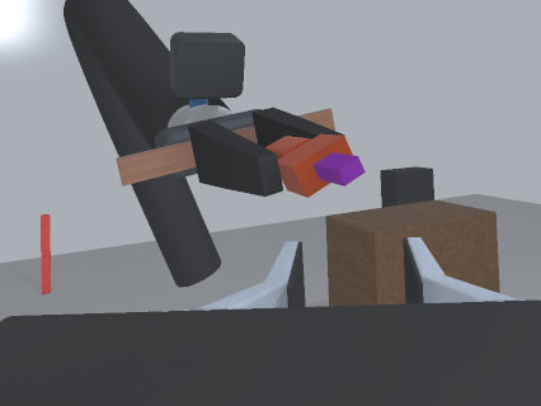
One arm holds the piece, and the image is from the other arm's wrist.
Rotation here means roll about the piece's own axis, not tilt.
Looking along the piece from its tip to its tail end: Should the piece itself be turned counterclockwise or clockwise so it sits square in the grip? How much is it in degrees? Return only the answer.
15° clockwise
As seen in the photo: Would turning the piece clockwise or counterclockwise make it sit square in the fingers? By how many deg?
15° clockwise
